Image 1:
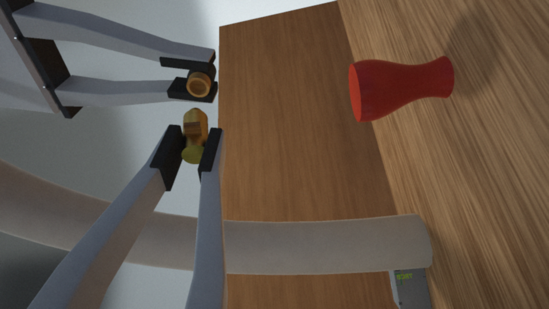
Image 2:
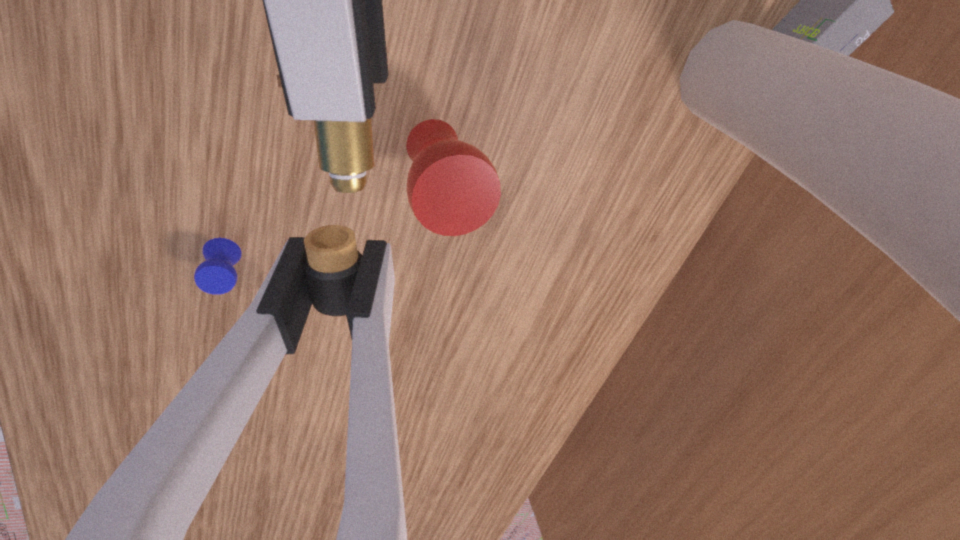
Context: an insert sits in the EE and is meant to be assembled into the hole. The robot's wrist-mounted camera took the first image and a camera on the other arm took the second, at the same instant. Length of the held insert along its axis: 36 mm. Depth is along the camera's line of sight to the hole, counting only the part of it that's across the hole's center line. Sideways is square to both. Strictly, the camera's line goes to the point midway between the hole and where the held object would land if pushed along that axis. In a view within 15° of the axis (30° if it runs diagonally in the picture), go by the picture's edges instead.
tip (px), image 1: [195, 112]
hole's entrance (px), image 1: [197, 87]
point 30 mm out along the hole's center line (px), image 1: [188, 117]
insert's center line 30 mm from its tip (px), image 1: [195, 146]
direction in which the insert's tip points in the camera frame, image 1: [-0.19, -0.71, 0.68]
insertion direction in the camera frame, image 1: [-0.01, -0.71, 0.70]
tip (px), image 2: [349, 188]
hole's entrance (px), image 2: [329, 238]
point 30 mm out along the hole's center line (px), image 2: [311, 137]
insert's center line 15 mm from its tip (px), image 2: [343, 131]
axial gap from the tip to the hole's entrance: 15.9 mm
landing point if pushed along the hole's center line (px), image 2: [356, 237]
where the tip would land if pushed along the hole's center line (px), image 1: [200, 97]

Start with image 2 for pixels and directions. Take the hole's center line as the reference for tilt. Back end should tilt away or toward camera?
toward

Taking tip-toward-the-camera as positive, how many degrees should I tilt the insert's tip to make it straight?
-10 degrees

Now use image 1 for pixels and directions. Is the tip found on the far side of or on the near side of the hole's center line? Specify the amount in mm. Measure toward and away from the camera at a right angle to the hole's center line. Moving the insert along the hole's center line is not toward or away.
far side, 6.8 mm

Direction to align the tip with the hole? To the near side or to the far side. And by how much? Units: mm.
near side, 6.8 mm
